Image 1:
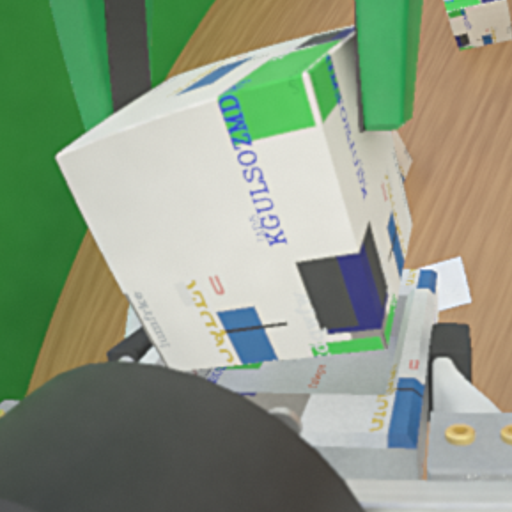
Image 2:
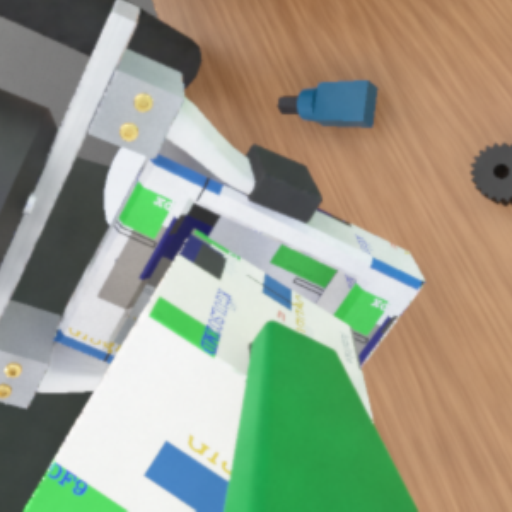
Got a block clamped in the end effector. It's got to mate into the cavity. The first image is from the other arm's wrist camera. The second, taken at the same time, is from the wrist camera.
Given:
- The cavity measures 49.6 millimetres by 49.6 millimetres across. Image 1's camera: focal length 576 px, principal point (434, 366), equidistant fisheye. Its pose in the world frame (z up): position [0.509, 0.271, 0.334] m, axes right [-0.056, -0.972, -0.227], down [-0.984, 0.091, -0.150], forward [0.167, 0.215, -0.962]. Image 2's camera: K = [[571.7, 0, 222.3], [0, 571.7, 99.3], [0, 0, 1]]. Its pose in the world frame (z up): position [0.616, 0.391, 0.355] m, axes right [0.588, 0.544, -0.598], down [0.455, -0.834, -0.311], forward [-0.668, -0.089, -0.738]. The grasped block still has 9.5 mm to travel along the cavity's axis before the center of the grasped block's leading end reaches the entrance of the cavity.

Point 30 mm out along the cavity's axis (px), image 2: (235, 407)
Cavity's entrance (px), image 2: (233, 316)
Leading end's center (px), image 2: (225, 350)
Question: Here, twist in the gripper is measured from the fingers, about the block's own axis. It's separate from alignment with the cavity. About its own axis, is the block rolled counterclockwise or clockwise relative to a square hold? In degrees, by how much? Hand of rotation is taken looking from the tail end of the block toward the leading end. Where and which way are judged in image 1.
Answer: 1° counterclockwise
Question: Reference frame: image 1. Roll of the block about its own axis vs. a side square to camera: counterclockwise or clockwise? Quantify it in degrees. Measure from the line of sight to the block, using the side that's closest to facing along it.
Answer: 26° clockwise
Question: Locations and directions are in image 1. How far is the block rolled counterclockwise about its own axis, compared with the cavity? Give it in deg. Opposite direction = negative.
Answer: -2
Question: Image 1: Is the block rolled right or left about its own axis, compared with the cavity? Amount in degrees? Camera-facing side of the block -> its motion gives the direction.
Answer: 2° left
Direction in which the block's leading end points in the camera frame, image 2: [0.12, -0.07, 0.99]
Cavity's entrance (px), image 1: (289, 329)
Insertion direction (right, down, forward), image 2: [0.00, -0.31, 0.95]
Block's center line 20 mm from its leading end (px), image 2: (214, 395)
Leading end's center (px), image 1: (298, 291)
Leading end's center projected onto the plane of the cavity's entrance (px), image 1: (303, 330)
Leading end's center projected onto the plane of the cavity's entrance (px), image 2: (225, 325)
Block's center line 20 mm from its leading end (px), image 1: (268, 211)
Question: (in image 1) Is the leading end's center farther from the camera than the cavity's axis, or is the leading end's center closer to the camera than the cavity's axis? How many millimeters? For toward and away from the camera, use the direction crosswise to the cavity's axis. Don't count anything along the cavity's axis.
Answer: 1.7 mm closer
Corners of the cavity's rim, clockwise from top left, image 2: (193, 206), (359, 284), (268, 413), (111, 347)
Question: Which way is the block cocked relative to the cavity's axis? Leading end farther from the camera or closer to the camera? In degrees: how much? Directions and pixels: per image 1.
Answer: 9° farther
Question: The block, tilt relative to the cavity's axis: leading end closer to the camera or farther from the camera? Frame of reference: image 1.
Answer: Farther
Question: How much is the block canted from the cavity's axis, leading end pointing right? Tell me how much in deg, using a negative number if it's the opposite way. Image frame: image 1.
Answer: 13
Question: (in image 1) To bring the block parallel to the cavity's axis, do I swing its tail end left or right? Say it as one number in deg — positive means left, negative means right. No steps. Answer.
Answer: -13
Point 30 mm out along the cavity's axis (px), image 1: (273, 199)
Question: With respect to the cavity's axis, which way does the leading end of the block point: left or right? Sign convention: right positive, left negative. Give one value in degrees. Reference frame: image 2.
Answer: 6
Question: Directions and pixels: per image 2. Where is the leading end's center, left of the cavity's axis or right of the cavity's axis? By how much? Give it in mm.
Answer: 2.2 mm left
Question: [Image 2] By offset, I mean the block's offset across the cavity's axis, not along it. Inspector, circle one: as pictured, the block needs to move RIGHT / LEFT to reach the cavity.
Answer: Right
